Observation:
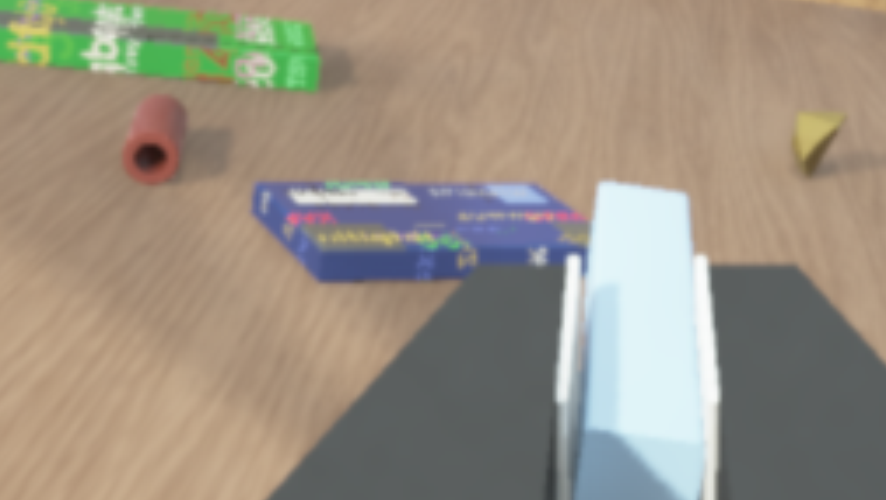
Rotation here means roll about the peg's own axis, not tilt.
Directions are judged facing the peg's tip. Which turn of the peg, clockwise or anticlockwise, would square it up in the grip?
clockwise
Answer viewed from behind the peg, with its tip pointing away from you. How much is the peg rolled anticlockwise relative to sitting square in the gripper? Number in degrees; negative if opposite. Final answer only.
-9
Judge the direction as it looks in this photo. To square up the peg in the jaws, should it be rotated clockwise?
no
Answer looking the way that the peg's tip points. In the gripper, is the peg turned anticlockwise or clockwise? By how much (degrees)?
9° clockwise
